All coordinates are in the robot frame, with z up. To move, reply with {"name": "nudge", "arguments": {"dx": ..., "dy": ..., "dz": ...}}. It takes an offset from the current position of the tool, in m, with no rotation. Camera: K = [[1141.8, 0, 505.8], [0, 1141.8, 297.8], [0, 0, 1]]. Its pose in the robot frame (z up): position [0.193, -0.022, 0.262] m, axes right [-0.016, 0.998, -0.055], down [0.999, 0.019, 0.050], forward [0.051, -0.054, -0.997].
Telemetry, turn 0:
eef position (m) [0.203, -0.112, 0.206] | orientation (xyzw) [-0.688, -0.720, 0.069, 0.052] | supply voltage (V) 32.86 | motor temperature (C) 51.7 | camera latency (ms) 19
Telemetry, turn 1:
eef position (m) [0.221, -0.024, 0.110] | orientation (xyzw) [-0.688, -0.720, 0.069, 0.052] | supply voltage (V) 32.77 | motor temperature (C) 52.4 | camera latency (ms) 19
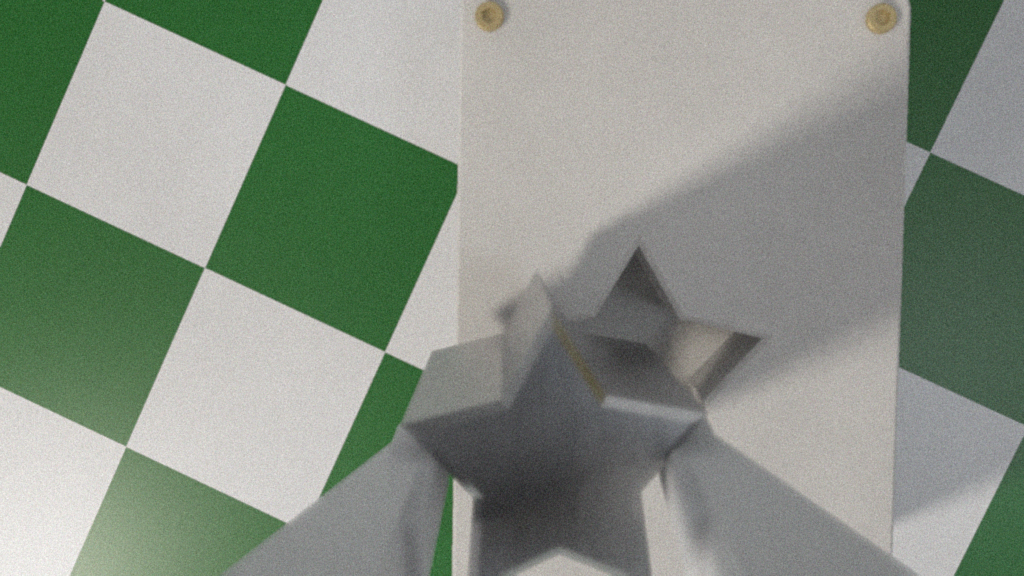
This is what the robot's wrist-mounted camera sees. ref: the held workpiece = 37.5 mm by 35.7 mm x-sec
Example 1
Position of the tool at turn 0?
[0.203, -0.112, 0.206]
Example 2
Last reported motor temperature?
52.4 C
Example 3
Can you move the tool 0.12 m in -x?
{"name": "nudge", "arguments": {"dx": -0.120, "dy": 0.000, "dz": 0.000}}
